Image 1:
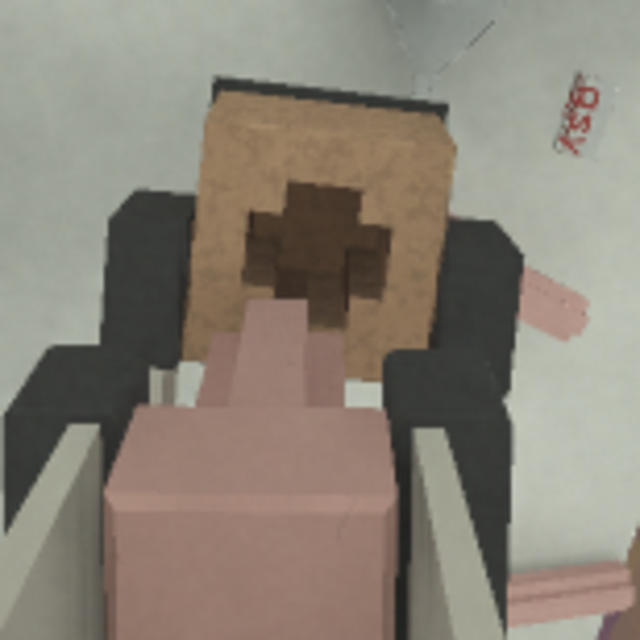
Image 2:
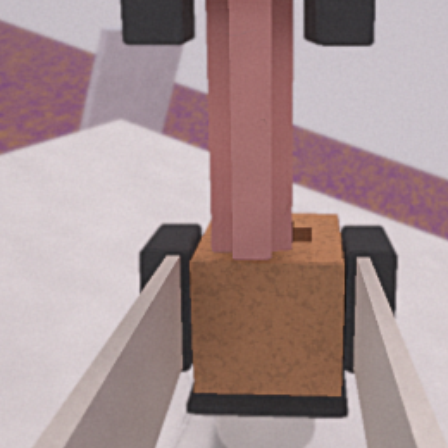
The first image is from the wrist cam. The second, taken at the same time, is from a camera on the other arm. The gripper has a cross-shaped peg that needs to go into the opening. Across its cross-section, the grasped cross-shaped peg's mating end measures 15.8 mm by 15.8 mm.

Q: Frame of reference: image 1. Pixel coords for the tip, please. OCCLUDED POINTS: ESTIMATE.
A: [278, 359]

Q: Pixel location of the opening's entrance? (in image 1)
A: [316, 255]

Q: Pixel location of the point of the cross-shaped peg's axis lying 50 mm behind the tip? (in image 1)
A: [261, 524]

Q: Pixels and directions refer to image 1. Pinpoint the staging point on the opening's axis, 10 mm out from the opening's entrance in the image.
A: [316, 275]

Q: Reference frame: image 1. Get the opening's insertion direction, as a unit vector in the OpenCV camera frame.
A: [0.00, -0.17, 0.98]

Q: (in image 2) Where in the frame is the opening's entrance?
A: [272, 234]

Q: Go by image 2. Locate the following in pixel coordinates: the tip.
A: [251, 246]

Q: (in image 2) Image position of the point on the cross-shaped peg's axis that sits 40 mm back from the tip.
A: [250, 45]

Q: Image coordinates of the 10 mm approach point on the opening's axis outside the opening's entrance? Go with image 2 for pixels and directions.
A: [272, 191]

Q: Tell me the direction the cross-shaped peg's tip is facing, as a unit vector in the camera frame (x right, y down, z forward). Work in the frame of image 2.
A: [-0.01, 0.97, 0.23]

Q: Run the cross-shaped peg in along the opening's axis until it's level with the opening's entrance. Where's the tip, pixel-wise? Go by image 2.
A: [252, 256]

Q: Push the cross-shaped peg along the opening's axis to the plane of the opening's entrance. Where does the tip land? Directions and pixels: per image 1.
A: [278, 354]

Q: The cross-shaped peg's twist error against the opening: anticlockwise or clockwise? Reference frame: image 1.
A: The twist error is anticlockwise.

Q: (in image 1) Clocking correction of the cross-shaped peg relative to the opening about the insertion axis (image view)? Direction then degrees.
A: CW 6 deg

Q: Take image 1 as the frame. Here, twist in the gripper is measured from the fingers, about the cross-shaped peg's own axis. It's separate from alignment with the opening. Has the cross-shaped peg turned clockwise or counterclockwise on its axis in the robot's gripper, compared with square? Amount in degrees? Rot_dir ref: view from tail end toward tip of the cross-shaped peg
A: 0 deg

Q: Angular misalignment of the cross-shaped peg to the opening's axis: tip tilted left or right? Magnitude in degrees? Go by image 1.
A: 0 deg

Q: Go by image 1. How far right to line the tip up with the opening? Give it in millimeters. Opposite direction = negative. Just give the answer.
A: 3.8

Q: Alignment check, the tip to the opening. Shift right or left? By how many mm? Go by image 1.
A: right, 3.8 mm

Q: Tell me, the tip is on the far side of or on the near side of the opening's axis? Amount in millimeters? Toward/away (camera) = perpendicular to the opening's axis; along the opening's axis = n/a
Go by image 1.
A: far side, 13.0 mm
